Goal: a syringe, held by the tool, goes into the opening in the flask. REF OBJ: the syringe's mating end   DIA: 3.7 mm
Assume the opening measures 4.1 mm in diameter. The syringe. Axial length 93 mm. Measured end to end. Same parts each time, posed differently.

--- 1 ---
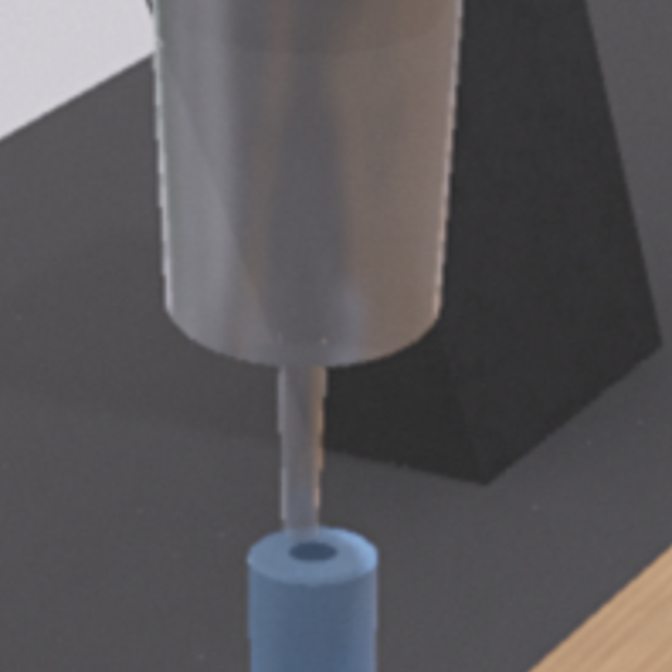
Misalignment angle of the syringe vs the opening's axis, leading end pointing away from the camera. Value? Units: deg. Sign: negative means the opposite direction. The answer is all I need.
11.7

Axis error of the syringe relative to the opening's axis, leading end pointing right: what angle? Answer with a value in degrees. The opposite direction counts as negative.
-0.9
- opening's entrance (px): (313, 552)

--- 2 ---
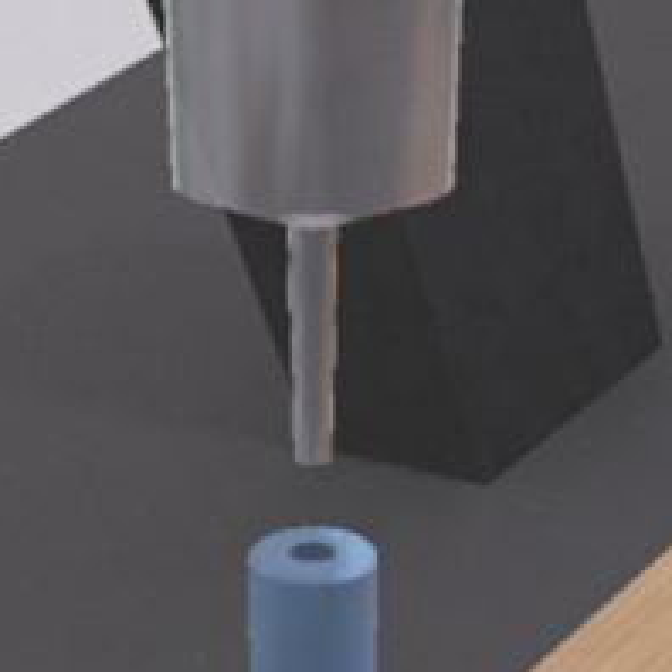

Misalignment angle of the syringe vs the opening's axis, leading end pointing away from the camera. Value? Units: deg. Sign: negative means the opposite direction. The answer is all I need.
0.0

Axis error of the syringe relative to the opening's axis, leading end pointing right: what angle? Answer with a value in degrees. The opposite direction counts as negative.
0.0
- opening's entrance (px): (313, 552)

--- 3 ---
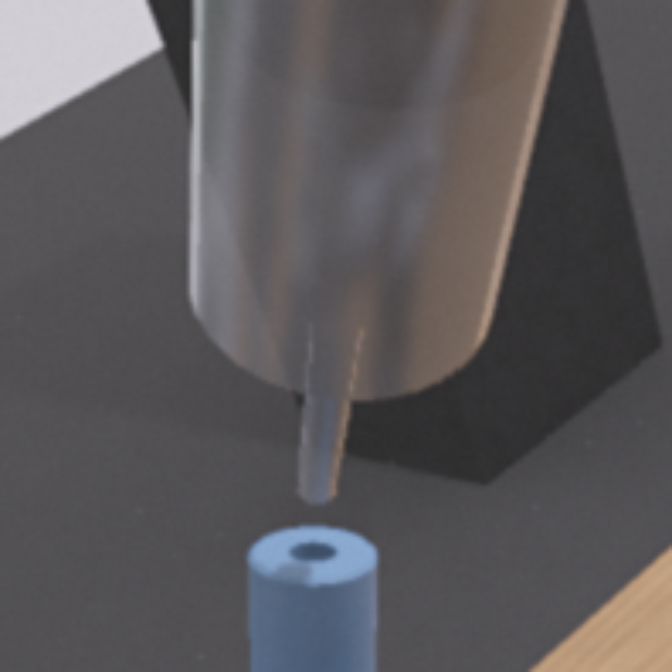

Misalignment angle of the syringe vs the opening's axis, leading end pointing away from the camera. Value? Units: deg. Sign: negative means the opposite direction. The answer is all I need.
27.9

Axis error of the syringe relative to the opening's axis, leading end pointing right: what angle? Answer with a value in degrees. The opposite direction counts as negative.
-4.6
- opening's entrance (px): (313, 552)

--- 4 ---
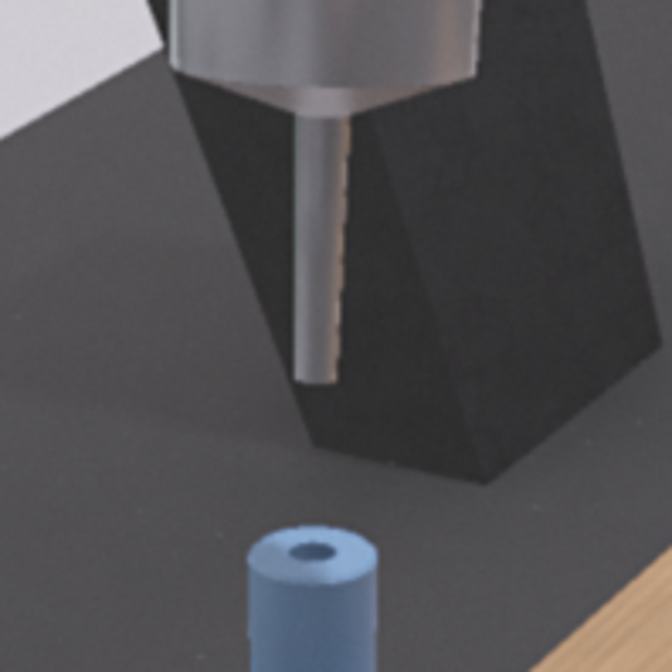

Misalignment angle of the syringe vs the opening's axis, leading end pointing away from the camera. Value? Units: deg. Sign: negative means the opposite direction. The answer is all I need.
-1.9

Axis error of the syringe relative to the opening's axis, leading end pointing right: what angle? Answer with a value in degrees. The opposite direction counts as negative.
-1.3
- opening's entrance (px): (313, 552)

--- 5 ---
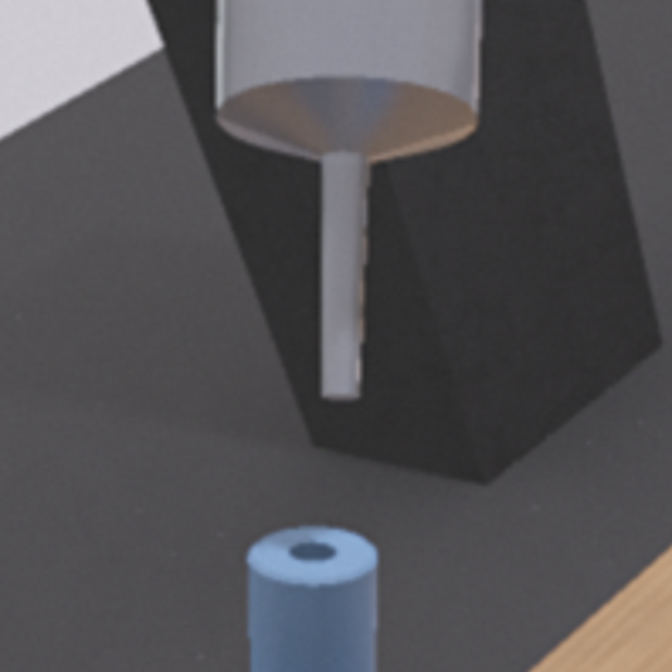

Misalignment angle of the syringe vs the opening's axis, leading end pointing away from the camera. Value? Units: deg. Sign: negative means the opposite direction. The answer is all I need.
-27.1

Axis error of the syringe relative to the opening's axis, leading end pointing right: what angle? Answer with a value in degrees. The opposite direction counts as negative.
-1.1
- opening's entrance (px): (313, 552)

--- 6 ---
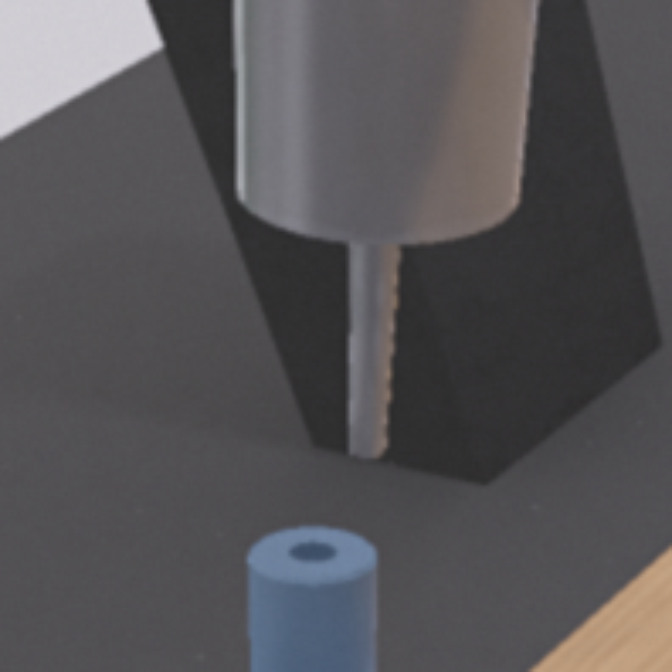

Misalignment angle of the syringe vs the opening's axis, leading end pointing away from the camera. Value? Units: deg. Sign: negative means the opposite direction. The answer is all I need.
7.8

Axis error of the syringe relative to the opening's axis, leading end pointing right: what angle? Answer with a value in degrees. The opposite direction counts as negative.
-1.2
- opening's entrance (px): (313, 552)

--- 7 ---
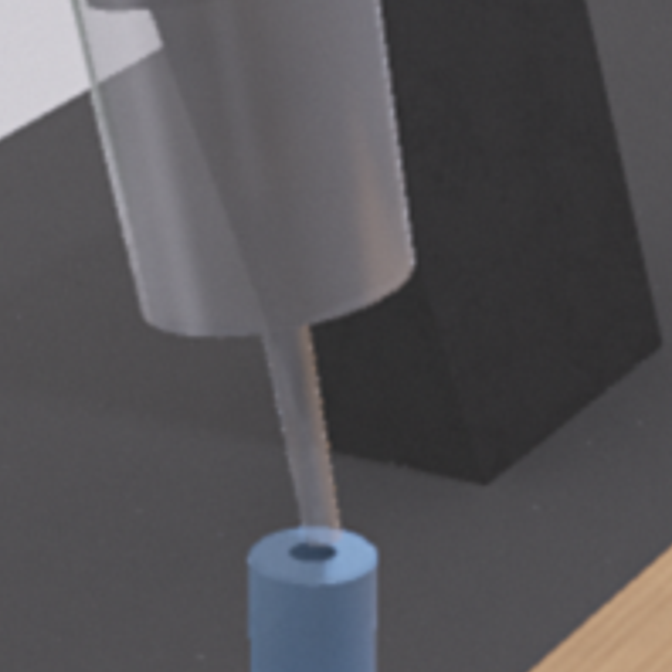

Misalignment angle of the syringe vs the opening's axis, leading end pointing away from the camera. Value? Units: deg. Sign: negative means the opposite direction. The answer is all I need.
2.9

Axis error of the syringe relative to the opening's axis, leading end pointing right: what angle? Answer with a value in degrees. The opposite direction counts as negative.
9.5
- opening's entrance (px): (313, 552)

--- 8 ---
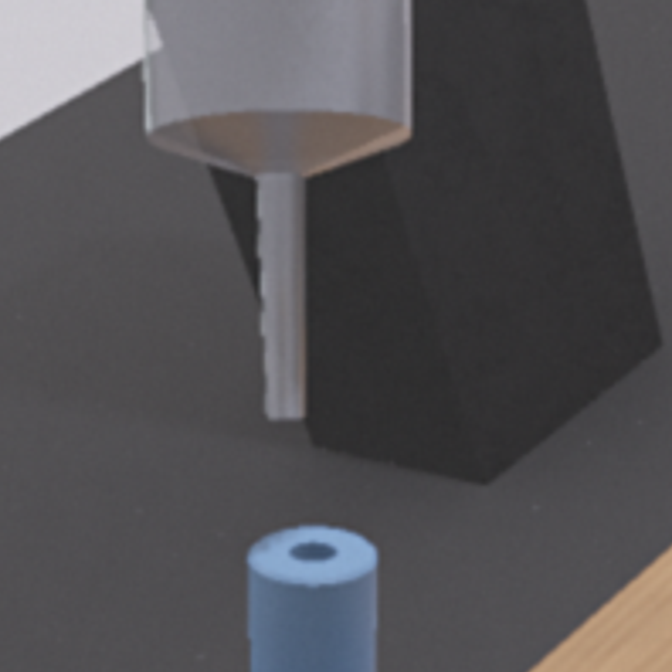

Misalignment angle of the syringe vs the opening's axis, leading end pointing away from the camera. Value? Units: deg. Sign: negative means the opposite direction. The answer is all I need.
-21.0

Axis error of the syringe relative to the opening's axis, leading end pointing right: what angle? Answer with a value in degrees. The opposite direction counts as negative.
0.9
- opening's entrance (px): (313, 552)
